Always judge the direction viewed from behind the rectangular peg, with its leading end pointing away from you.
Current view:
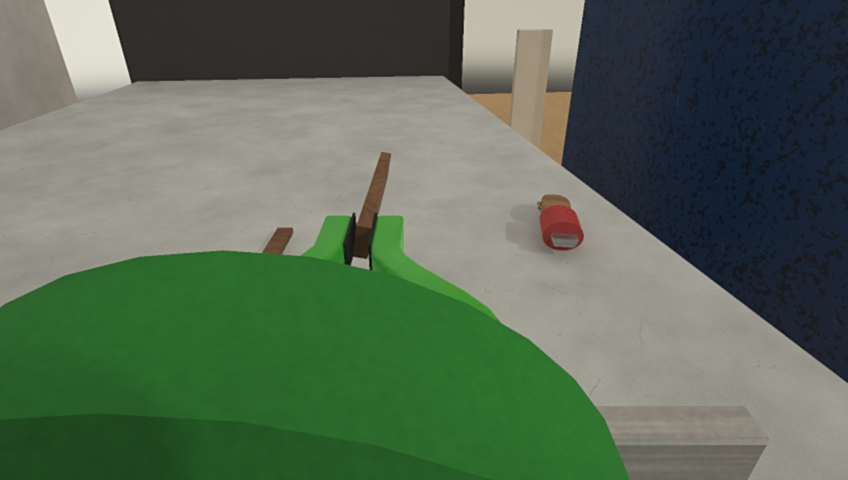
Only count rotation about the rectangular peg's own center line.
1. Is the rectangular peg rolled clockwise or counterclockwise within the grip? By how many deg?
10° clockwise
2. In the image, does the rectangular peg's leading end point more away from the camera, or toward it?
Away
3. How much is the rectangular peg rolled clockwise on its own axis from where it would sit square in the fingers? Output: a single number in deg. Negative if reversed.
+10
